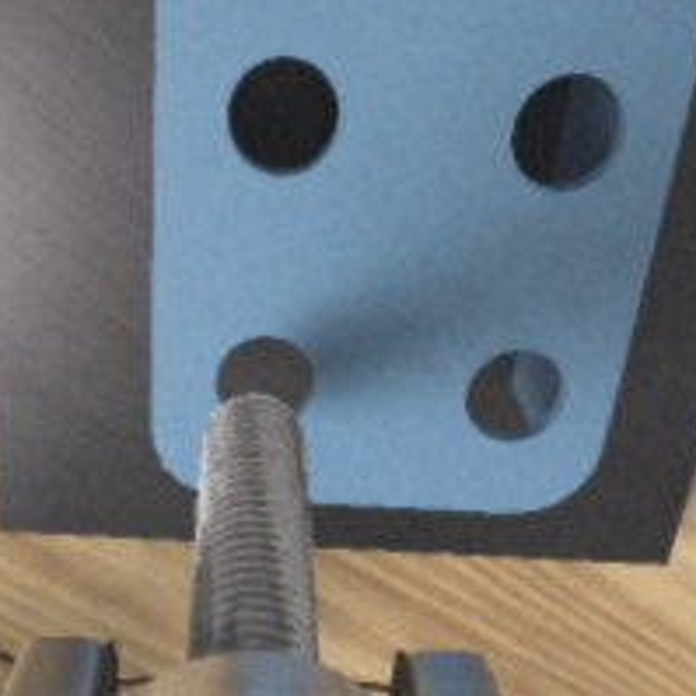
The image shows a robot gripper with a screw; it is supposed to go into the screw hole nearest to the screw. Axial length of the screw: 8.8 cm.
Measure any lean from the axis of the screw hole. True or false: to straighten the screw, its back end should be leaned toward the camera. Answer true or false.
true
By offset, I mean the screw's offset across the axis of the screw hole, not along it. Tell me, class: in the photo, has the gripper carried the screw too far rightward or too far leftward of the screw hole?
It has carried it too far leftward.
